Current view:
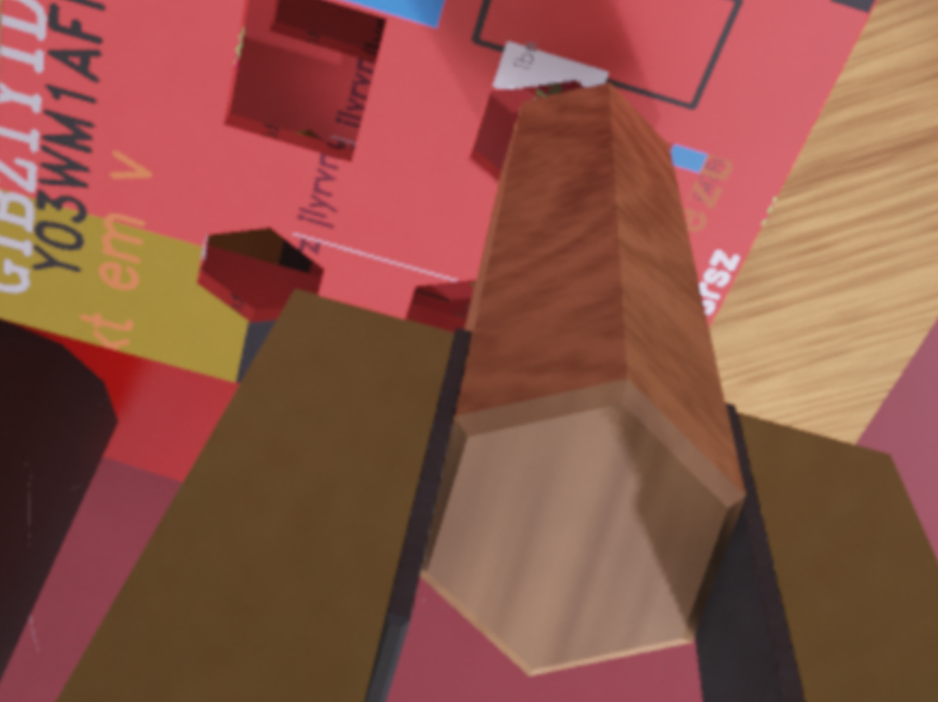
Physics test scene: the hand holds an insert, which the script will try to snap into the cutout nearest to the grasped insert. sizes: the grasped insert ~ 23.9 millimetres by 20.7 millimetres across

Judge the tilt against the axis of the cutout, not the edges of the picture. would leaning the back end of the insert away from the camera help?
yes
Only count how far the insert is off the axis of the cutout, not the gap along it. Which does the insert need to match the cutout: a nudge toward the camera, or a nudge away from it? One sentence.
It needs a nudge away from the camera.
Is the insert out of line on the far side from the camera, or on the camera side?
On the camera side, 4 mm.
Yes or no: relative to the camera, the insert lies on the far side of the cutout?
No
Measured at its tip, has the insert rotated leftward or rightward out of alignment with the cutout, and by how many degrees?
Leftward, 2°
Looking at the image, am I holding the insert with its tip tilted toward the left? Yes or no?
Yes
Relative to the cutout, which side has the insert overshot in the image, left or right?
Right
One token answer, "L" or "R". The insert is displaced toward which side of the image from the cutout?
R
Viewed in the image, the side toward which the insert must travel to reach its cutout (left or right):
Left
